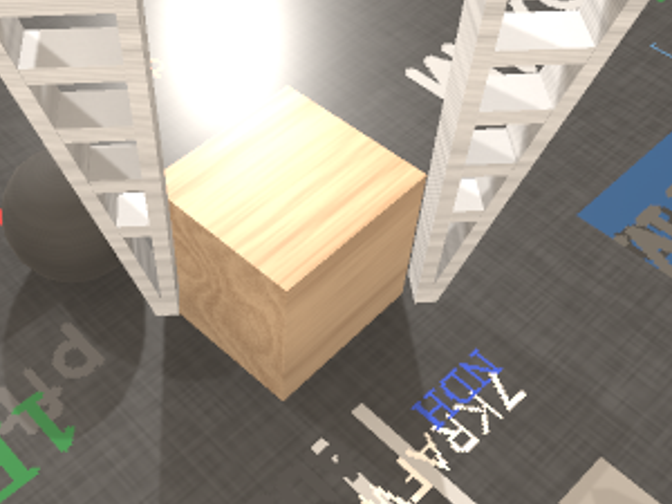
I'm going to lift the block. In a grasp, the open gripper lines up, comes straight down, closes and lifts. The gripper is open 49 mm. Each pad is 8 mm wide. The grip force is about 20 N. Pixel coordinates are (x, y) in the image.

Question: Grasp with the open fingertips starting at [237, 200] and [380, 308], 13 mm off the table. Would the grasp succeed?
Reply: Yes
